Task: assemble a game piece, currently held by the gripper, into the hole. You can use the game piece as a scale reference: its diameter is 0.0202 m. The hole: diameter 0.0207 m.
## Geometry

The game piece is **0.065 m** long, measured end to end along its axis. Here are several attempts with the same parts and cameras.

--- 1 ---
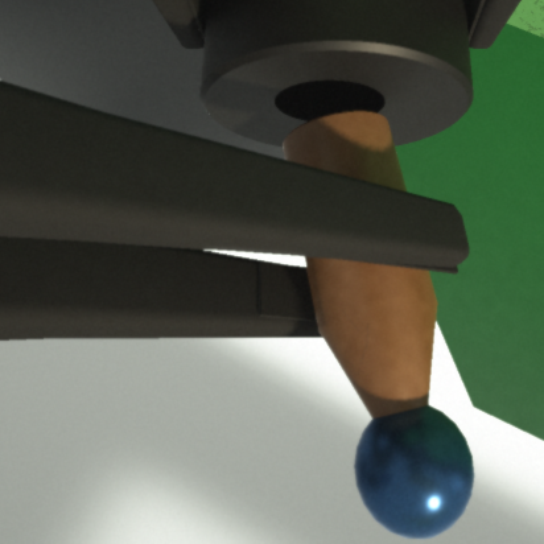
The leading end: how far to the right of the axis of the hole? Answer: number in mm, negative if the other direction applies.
1.0

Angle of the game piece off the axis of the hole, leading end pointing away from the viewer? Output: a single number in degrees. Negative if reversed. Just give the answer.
1

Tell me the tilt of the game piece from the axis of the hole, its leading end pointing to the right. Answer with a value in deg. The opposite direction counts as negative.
-12

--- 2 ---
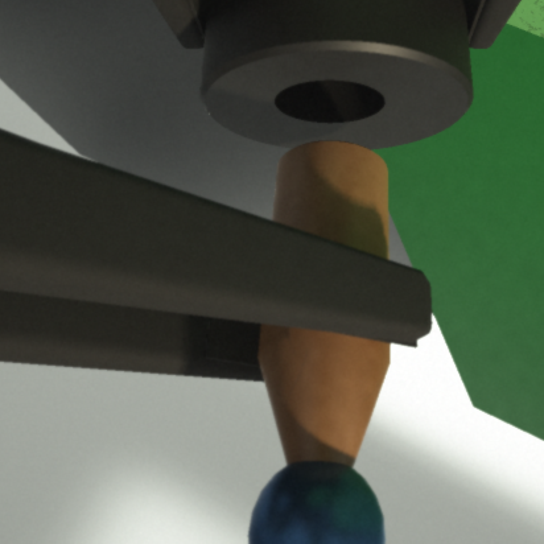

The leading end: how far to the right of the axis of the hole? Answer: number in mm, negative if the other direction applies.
0.5

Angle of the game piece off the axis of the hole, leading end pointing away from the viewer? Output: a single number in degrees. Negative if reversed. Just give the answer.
14

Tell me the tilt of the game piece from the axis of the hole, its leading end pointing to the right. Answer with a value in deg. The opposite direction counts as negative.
2

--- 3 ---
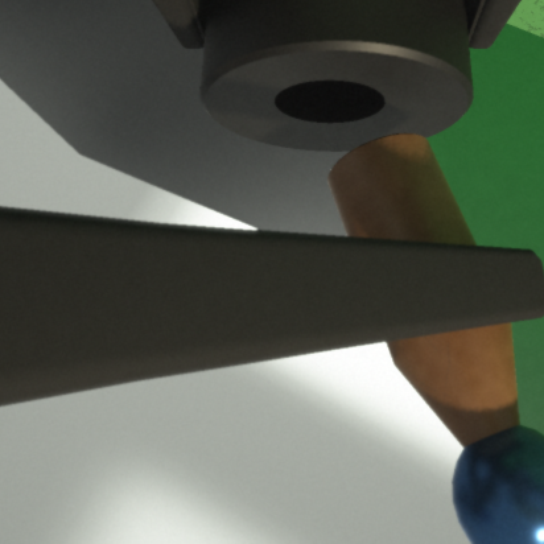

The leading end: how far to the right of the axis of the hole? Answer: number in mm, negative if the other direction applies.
8.9

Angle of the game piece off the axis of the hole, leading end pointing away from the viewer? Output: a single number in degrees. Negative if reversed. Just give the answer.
8

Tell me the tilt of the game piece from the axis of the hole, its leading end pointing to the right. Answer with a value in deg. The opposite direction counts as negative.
-19

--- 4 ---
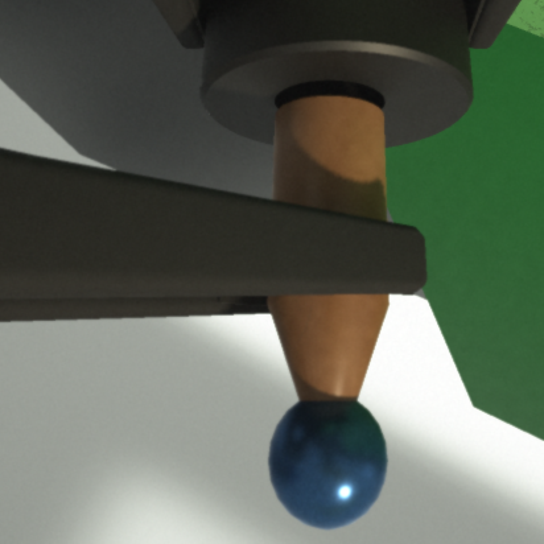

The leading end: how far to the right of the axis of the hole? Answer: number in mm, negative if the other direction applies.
0.0

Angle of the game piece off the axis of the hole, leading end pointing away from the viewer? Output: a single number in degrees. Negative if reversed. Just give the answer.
0

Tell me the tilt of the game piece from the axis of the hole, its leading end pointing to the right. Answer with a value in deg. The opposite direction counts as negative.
0

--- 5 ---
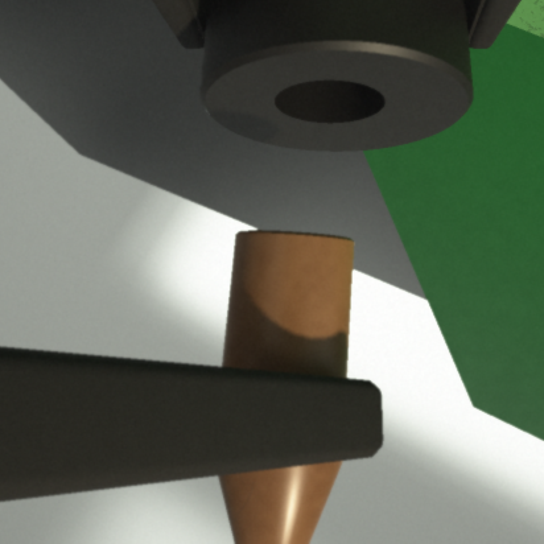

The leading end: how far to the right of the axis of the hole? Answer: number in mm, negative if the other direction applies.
-5.8

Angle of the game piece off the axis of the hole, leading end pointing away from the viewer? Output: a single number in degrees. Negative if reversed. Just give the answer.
-8

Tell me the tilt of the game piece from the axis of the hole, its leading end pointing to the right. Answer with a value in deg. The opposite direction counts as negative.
3

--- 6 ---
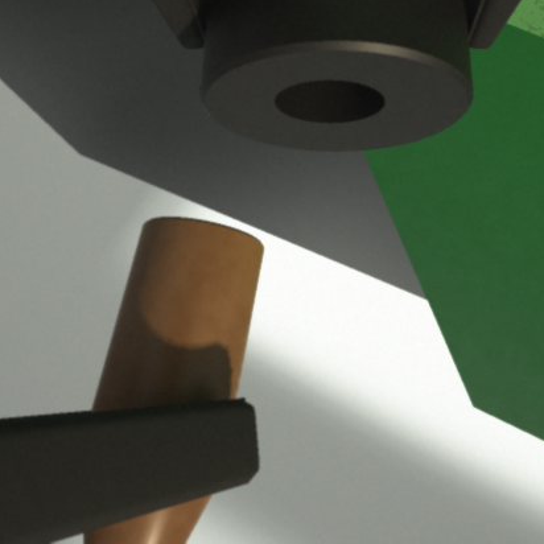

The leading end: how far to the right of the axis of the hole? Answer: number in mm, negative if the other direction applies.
-20.8

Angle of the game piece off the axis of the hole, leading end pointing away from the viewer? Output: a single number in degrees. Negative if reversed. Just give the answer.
2

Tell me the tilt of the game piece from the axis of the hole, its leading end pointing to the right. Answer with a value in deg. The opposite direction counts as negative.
8

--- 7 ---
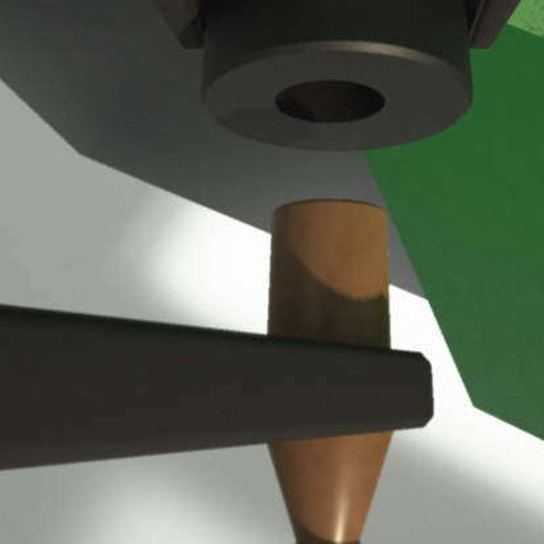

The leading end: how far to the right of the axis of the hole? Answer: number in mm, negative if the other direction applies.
0.0

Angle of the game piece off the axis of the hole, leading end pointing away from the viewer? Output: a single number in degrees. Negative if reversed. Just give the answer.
0

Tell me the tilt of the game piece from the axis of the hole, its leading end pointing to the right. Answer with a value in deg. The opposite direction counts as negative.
0

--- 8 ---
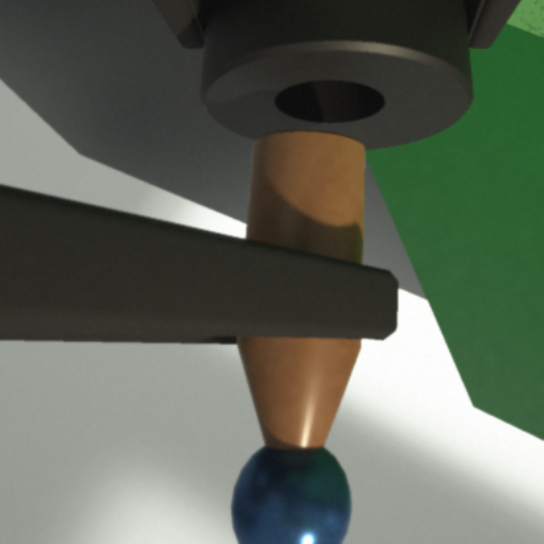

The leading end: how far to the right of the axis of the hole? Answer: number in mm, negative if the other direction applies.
-3.7

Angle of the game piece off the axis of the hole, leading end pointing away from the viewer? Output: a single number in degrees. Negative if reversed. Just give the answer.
-4

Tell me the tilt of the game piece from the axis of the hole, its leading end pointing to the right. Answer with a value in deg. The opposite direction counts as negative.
2
